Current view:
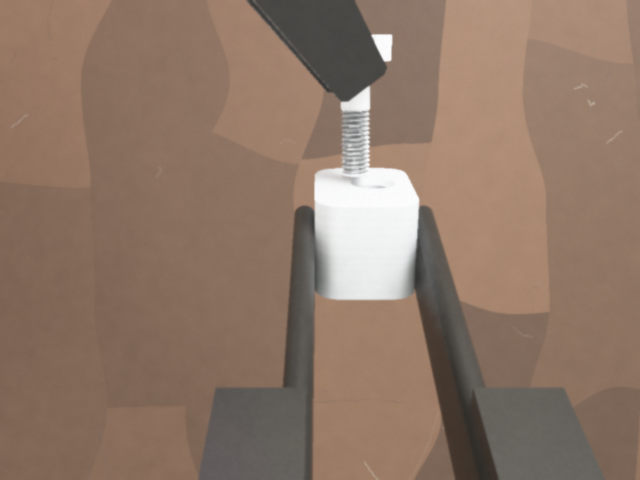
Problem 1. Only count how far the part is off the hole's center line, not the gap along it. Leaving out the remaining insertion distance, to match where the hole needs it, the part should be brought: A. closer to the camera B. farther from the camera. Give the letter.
A
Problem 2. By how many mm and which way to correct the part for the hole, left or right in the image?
4.9 mm right
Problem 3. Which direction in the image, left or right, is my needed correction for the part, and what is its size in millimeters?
Right, 4.9 mm
